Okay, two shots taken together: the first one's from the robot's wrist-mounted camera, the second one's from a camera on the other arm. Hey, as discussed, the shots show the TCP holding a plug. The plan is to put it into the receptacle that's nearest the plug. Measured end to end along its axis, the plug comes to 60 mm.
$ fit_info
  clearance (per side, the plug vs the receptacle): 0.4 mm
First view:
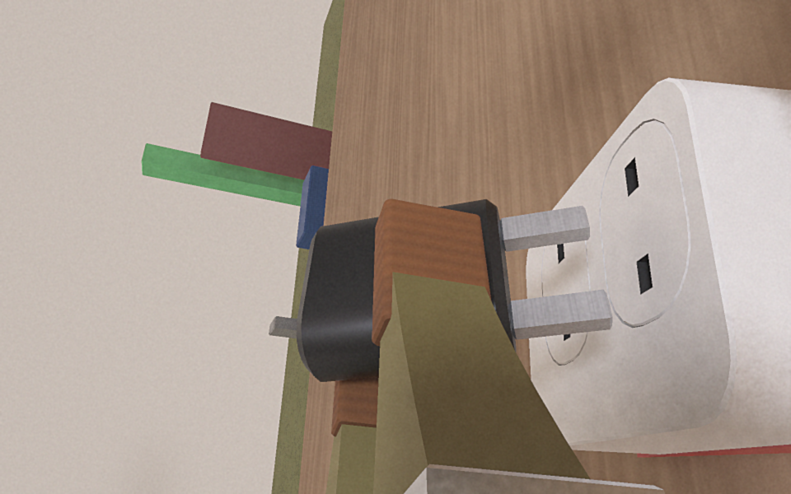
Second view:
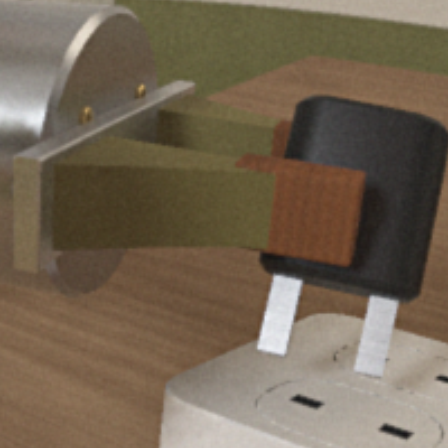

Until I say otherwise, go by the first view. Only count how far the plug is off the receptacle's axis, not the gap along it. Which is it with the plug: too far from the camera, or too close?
Too close to the camera, 4.2 mm.

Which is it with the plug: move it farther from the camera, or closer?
Move it farther from the camera, 4.2 mm.

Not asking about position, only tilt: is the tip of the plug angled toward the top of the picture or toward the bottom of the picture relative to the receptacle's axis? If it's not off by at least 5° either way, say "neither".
Up

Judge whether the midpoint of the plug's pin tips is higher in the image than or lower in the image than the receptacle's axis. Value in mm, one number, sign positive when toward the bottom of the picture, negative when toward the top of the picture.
8.5

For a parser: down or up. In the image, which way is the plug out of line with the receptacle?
down

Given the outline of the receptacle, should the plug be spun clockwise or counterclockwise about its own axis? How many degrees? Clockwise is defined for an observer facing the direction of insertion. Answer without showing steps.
Clockwise, 18°

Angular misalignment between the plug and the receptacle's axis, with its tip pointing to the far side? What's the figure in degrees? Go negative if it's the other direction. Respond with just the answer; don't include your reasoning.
-17

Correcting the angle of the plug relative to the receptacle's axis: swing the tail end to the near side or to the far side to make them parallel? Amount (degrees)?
Near side, 17°
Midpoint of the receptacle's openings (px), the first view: (637, 223)
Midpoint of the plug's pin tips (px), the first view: (597, 262)
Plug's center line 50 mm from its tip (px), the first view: (358, 295)
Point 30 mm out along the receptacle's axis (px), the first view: (494, 212)
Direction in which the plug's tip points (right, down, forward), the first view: [0.96, -0.15, -0.23]
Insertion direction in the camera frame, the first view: [0.99, 0.08, 0.07]
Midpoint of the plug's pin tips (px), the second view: (319, 365)
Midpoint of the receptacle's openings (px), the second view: (350, 416)
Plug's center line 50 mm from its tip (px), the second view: (366, 153)
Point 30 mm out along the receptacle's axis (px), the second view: (374, 288)
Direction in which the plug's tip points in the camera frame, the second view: [-0.22, 0.97, -0.11]
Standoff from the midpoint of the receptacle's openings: 9.5 mm
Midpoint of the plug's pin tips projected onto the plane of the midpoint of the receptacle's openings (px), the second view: (312, 404)
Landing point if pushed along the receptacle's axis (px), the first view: (644, 266)

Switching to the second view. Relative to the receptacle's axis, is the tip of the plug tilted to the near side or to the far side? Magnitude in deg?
Near side, 21°

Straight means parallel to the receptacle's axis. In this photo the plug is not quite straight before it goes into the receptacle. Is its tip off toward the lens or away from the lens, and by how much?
Toward the lens, 21°
